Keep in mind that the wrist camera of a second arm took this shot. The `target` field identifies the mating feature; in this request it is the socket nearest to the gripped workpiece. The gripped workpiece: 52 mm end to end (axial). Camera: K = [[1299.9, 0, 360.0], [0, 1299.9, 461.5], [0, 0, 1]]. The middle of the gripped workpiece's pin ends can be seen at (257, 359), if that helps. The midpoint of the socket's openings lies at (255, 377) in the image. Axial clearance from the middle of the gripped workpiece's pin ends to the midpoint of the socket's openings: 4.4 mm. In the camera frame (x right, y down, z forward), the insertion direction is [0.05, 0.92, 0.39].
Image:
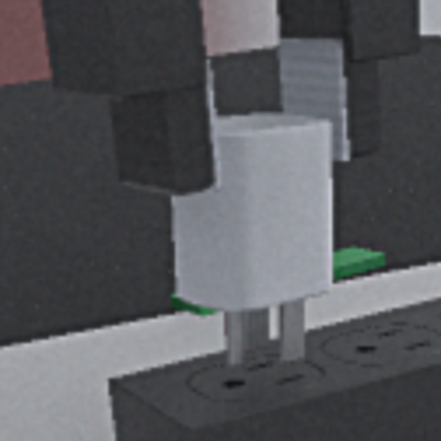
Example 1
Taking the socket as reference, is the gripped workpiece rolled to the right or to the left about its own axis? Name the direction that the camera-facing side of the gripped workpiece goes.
Right
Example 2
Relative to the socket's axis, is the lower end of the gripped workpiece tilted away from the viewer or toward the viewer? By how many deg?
Toward, 1 deg
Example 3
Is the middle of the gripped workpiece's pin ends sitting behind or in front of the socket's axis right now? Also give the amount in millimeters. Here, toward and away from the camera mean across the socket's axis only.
Hard to tell from this view: probably between 7 mm in front and 4 mm behind. I'd look again from closer, or from another side.
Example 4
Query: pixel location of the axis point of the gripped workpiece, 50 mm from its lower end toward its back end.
(251, 134)
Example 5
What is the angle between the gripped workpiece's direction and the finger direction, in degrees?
4 deg
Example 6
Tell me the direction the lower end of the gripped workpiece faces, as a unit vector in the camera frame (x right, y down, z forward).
[0.00, 0.93, 0.37]
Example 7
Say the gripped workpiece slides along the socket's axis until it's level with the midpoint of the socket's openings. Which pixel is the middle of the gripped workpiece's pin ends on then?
(258, 378)
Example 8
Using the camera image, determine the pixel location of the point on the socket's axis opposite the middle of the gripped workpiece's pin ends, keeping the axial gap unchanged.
(254, 359)
